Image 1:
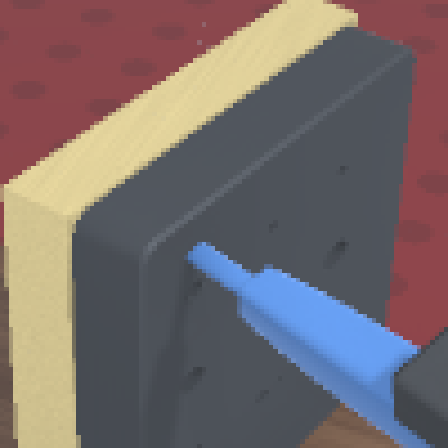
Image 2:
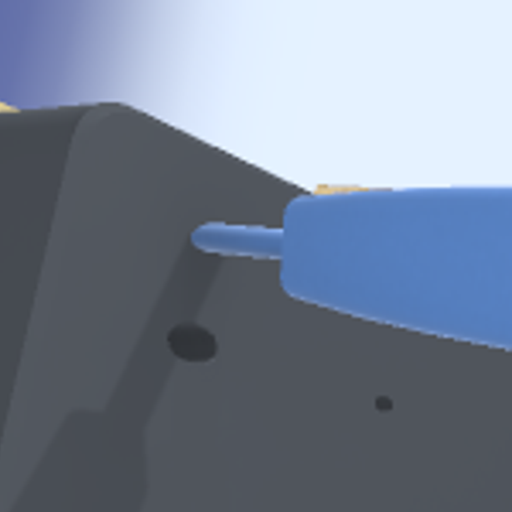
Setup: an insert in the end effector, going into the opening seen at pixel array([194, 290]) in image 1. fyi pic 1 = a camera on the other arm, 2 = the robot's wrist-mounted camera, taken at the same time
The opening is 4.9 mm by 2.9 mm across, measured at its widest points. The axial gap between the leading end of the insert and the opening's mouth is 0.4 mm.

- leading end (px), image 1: x=195, y=251
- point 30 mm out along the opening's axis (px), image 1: x=351, y=363
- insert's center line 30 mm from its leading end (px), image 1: x=342, y=350
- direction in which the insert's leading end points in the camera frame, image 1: [-0.76, -0.50, 0.43]
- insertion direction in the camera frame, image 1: [-0.82, -0.36, 0.43]
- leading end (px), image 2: x=214, y=238
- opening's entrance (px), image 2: x=193, y=343
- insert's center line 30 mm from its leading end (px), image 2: x=500, y=265
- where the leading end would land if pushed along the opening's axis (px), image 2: x=210, y=238
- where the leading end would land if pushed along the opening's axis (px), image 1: x=193, y=250
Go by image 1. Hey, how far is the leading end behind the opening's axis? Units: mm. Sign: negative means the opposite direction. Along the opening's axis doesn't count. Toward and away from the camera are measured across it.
-6.0
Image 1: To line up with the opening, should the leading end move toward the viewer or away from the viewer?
away
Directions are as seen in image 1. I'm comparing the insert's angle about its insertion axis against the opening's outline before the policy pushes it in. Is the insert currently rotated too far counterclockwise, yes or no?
Yes.
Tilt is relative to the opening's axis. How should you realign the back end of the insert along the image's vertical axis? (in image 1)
Tilt it up
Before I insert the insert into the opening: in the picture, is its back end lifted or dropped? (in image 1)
Dropped
